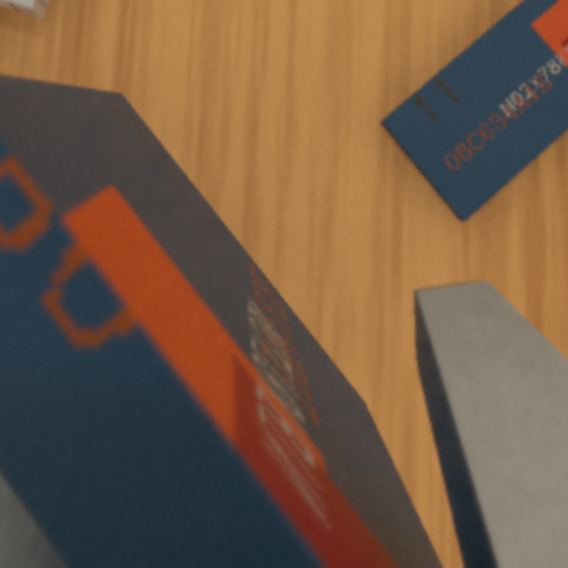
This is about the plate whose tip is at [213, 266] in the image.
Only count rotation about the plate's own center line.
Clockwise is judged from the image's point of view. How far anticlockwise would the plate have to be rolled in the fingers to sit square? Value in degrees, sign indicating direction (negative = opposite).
-32

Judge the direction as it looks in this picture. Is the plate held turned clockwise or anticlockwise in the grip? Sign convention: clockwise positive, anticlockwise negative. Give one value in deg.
-32

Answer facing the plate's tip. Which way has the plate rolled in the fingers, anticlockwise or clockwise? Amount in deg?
Clockwise, 32°

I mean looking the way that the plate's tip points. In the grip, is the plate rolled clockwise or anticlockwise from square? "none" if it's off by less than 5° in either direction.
Anticlockwise
